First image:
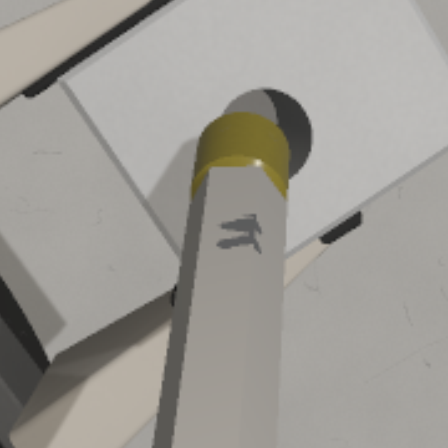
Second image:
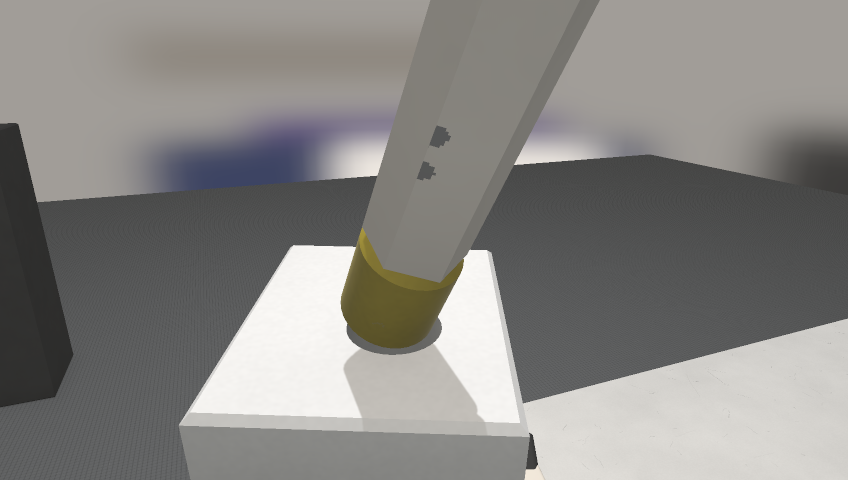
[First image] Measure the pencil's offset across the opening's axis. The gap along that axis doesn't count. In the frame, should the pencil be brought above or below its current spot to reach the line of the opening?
Above
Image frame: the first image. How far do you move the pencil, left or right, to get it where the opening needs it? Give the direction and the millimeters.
2.7 mm right
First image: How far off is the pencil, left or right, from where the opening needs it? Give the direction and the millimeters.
2.7 mm left
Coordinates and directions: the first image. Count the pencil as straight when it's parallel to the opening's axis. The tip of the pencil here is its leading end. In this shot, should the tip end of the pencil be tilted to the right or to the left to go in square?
It should be tilted to the left.
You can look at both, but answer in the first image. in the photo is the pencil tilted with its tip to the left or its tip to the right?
right
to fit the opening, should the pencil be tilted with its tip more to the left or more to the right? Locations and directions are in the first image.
left
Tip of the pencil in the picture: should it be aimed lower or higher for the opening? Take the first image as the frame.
lower
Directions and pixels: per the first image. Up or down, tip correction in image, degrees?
Down 25°
